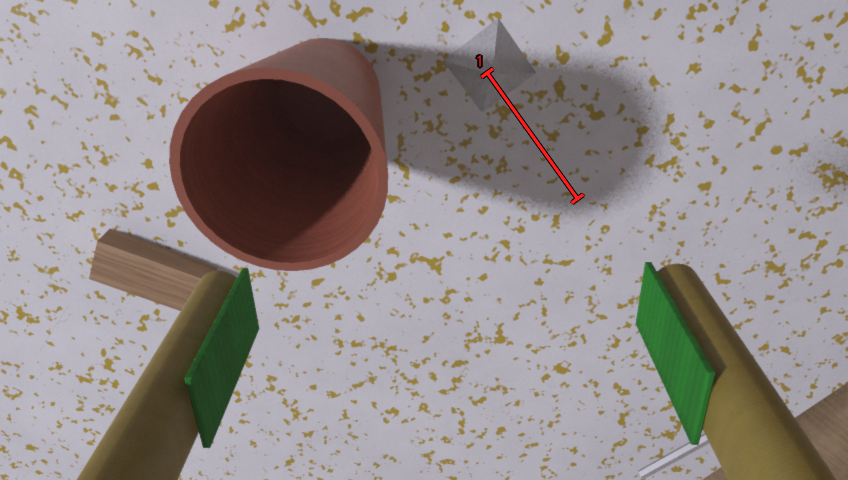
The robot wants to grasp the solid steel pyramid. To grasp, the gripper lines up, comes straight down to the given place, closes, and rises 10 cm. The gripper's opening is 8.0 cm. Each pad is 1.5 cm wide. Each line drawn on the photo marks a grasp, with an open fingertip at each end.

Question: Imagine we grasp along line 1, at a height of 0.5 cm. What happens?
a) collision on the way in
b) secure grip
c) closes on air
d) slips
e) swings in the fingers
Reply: a
